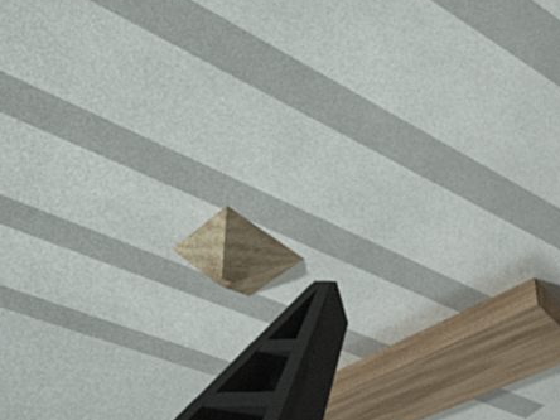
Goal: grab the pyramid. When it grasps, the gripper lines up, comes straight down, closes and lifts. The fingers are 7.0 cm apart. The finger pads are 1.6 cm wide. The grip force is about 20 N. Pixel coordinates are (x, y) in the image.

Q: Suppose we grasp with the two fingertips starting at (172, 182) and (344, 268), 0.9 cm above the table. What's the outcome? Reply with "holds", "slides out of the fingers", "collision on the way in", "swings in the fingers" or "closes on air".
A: closes on air
